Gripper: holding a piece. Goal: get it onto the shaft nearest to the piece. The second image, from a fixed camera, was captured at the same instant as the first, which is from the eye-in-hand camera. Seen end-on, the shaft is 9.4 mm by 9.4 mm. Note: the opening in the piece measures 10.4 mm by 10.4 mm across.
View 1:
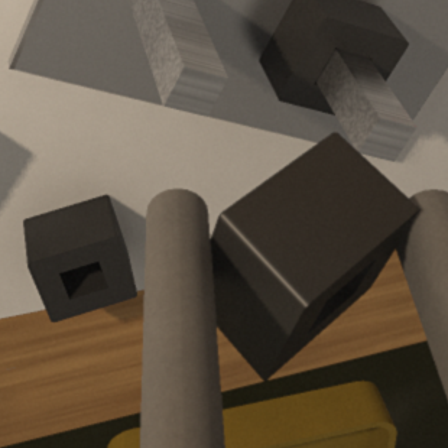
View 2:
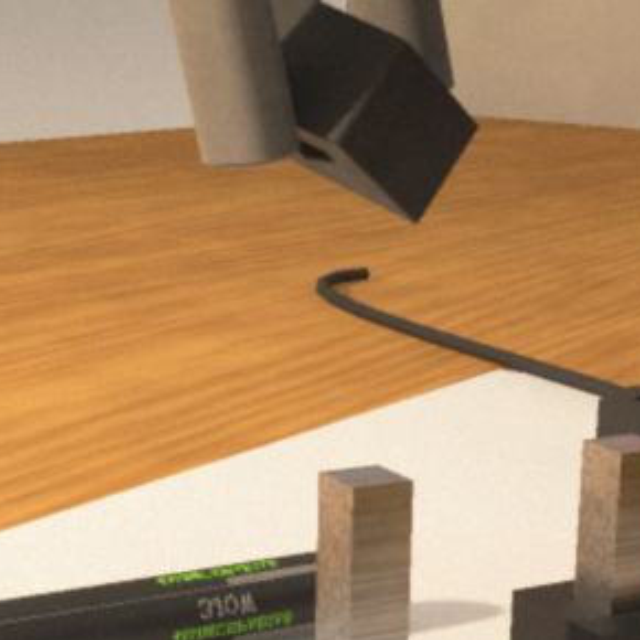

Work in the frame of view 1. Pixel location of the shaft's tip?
(195, 92)

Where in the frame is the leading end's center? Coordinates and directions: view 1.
(262, 214)

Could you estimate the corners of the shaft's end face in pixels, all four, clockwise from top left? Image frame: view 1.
(184, 66), (228, 78), (207, 116), (163, 106)

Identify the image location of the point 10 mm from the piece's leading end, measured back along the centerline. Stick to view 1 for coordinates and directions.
(312, 266)

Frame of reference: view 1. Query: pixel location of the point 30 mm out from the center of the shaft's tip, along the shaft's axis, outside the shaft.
(239, 203)

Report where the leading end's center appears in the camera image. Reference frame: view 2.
(315, 155)

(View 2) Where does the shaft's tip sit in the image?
(365, 476)

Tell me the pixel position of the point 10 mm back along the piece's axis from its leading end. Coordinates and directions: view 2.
(356, 91)

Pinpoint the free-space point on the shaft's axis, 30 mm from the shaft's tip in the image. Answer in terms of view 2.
(371, 253)

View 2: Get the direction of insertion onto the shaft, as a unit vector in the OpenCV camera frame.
[-0.05, 0.96, 0.28]

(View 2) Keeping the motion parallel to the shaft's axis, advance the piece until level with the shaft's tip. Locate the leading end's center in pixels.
(311, 465)

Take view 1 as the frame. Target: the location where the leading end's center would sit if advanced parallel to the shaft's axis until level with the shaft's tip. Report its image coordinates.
(195, 52)

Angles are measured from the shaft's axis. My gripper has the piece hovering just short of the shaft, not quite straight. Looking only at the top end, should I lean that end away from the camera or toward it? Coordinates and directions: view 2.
Toward the camera.

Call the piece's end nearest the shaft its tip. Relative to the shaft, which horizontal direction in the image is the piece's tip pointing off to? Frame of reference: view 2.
Left

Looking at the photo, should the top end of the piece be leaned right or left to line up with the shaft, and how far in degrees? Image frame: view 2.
Left, 31°

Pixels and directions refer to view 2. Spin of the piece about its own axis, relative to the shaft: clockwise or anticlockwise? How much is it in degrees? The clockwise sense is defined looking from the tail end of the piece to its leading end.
23° anticlockwise

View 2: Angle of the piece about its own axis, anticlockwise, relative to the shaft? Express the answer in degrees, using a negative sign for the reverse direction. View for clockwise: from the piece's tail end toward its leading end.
23

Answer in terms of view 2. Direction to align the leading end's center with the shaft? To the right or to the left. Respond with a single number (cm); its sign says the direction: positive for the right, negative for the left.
0.74

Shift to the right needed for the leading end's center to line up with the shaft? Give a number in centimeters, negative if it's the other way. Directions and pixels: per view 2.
0.74

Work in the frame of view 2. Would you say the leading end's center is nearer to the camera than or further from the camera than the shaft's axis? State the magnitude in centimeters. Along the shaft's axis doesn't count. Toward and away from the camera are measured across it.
0.51 cm further

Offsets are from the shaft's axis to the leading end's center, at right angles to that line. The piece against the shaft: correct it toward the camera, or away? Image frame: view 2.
toward the camera
